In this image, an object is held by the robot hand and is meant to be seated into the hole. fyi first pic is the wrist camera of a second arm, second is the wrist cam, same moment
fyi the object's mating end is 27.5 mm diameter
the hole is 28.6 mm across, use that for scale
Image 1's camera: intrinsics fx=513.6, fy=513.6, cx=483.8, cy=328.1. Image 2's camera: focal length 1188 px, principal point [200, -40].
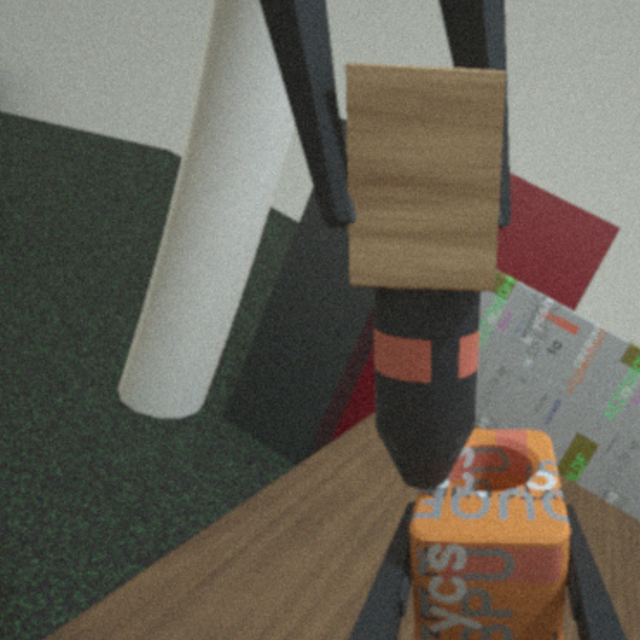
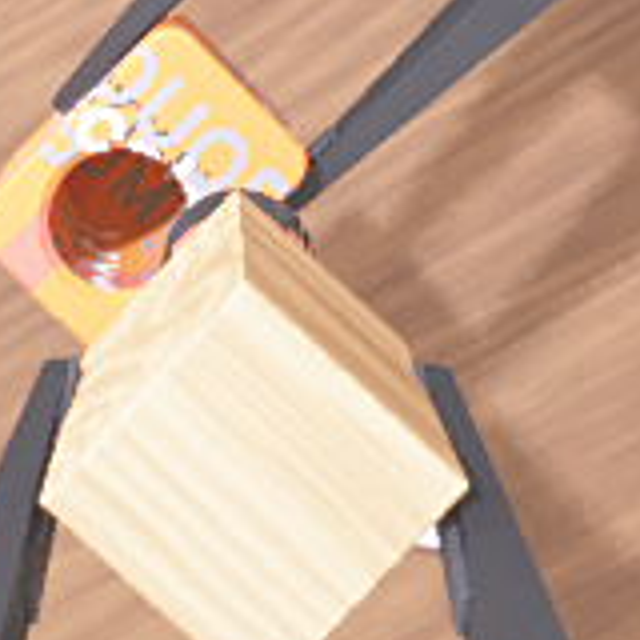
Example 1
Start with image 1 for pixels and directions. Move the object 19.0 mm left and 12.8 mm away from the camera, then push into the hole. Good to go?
Not yet. That move goes the wrong way. Swing the object's tail end 2° left, pivoting on its tip. Move the object 19.0 mm right and 12.8 mm away from the camera. Then push it straight in.
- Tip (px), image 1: [424, 476]
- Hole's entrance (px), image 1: [488, 461]
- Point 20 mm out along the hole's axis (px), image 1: [488, 403]
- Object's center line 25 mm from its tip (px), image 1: [426, 395]
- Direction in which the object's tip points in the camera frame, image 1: [-0.05, 0.97, 0.25]
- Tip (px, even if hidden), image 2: [236, 239]
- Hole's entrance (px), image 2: [120, 222]
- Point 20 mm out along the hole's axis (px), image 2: [116, 250]
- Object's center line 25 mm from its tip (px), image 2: [239, 277]
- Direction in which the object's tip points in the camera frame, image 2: [0.01, -0.03, 1.00]
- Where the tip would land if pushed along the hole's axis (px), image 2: [235, 235]
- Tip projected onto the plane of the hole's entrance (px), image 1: [425, 486]
